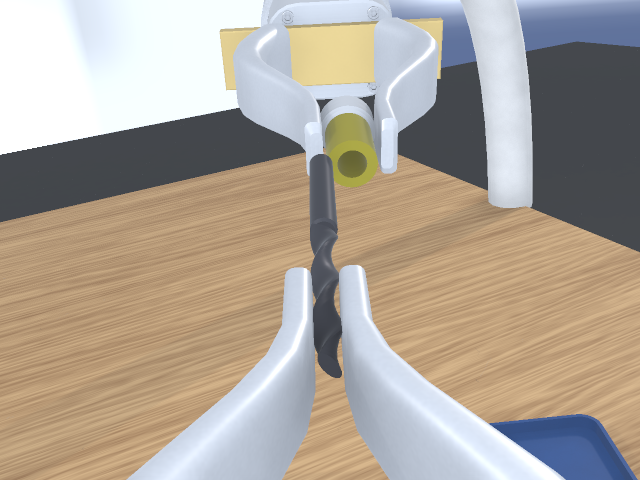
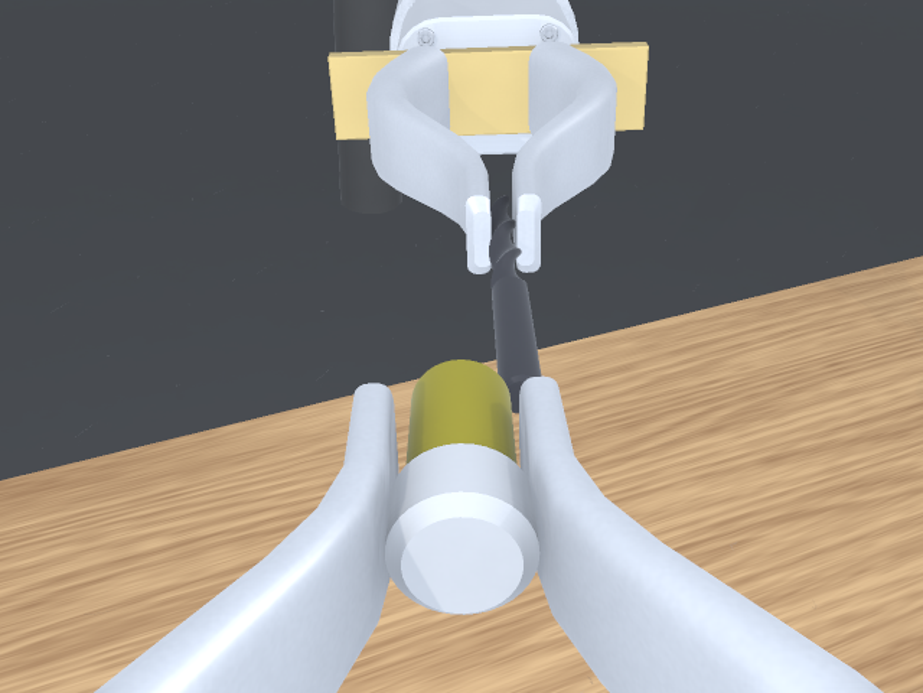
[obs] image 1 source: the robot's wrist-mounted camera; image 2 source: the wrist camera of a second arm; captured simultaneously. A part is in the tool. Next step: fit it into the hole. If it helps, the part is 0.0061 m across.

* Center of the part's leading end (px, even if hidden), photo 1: [320, 163]
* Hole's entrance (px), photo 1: [352, 164]
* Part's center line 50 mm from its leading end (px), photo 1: [325, 266]
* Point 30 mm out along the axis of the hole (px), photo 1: [360, 218]
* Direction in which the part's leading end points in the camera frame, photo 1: [-0.02, -0.51, 0.86]
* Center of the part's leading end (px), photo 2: [521, 396]
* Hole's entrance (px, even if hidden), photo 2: [461, 403]
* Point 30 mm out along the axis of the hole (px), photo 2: [460, 310]
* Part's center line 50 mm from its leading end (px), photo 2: [506, 260]
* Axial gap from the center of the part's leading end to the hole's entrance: 0 mm
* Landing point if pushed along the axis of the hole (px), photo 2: [522, 397]
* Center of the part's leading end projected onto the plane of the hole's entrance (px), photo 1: [320, 163]

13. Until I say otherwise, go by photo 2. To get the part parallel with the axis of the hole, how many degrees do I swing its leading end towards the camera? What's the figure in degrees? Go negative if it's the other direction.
-0.4

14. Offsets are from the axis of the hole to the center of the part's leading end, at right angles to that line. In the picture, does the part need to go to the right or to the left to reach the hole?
It needs to go to the left.

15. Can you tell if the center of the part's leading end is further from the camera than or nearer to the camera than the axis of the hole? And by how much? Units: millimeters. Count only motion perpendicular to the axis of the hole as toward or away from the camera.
0 mm

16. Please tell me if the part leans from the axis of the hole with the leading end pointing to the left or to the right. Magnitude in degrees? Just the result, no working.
Left, 0.1 degrees
